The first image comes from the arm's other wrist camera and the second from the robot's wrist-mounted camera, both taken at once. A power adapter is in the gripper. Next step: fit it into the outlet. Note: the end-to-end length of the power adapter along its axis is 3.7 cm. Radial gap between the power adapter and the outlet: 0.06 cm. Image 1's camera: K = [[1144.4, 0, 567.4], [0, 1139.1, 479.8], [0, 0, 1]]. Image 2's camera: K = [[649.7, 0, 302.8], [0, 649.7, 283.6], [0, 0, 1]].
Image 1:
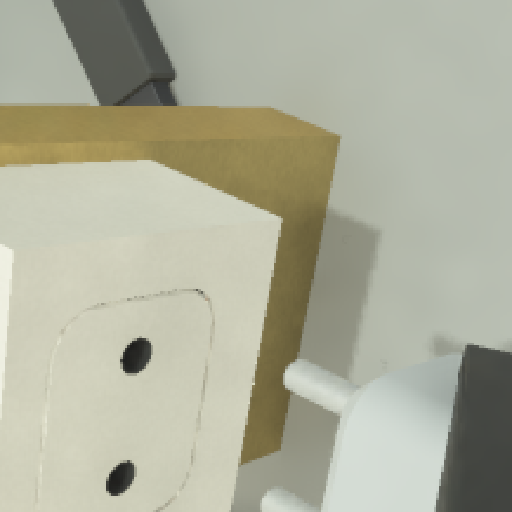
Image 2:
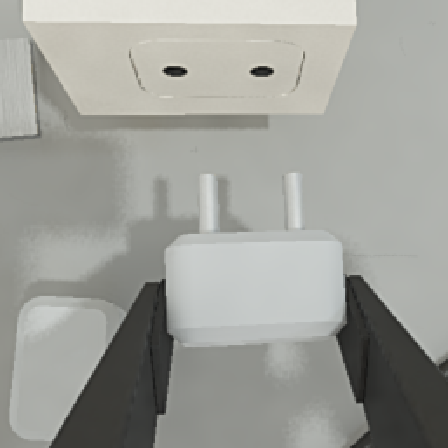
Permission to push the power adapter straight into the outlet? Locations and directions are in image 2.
No. Move the power adapter 0.61 cm left and 0.42 cm toward the camera. Then slide it straight in.
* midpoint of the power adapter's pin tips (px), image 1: x=281, y=437
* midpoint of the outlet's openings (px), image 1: x=128, y=418
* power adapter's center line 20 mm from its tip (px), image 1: x=401, y=501
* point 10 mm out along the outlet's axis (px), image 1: x=183, y=448
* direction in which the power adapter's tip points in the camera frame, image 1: [-0.85, -0.42, 0.33]
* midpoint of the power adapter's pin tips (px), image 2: x=250, y=174
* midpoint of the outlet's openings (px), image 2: x=218, y=71
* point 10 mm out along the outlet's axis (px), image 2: x=220, y=115
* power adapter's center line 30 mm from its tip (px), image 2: x=256, y=307
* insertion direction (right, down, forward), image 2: [-0.04, -0.99, 0.11]
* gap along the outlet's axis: 2.21 cm
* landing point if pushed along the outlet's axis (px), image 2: x=246, y=79
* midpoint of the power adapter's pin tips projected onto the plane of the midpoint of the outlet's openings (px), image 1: x=156, y=372
